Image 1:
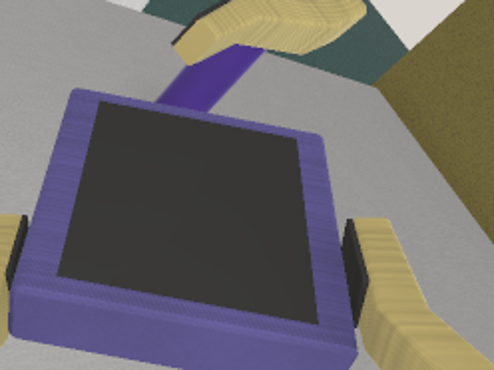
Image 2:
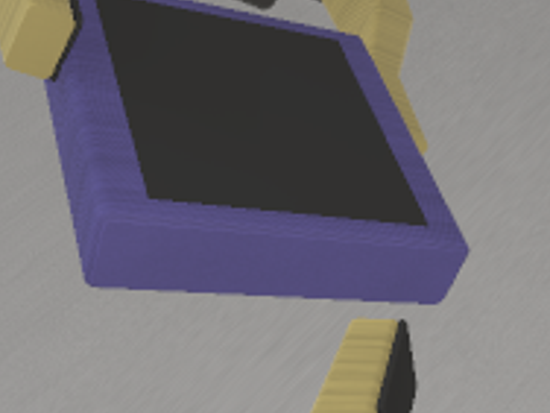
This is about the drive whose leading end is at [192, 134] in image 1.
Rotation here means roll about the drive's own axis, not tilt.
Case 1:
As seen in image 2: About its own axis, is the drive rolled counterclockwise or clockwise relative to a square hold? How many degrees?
12° counterclockwise
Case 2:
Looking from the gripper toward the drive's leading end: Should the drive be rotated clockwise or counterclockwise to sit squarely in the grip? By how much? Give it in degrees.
12° counterclockwise
